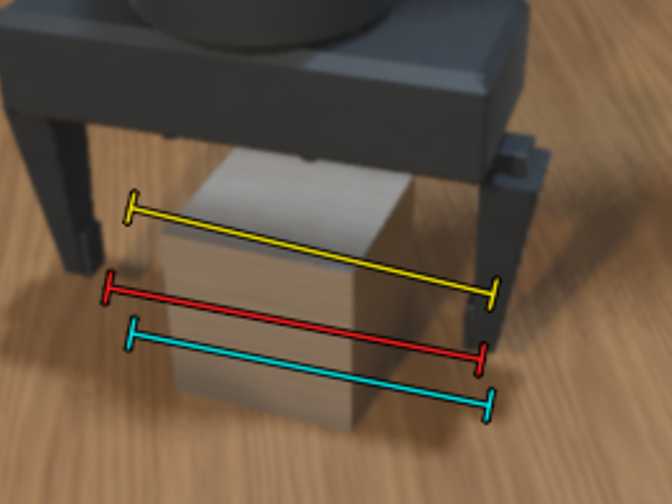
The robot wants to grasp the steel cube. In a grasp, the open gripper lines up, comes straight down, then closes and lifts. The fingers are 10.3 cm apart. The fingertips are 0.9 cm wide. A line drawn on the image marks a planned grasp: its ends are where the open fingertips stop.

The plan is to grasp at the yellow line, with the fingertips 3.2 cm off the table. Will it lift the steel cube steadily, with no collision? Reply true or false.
true
